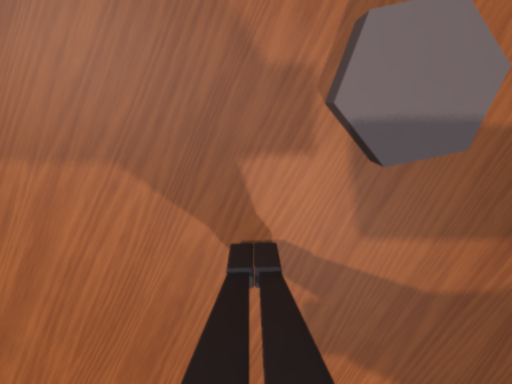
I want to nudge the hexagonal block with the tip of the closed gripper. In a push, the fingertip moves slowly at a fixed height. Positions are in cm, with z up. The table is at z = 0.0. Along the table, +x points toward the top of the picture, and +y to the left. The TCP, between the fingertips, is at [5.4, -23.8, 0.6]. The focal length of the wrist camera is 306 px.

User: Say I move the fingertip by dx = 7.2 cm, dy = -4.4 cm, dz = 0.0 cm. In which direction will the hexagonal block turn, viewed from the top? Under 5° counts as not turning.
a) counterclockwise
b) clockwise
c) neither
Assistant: b
